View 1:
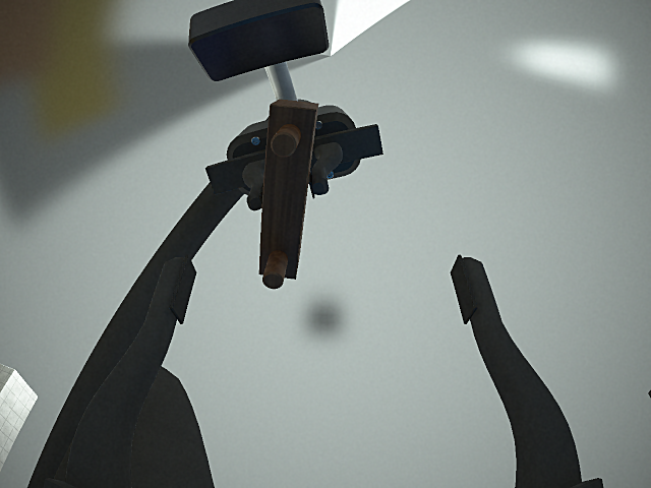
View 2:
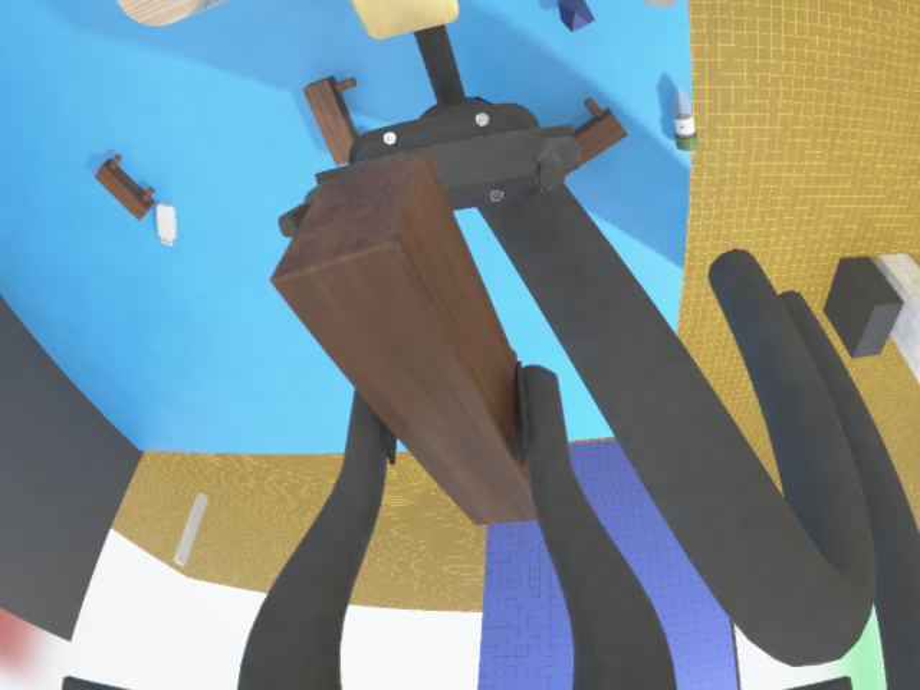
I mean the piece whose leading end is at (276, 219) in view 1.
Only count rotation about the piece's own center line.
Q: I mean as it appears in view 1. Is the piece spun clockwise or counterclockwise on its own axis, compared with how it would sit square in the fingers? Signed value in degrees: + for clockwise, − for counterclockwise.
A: +20
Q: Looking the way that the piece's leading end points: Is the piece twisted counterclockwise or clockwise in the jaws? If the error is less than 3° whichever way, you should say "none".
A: Counterclockwise
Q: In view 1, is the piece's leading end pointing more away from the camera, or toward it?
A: Toward
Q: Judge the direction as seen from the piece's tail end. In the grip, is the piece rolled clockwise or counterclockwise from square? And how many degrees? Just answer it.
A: 20° counterclockwise
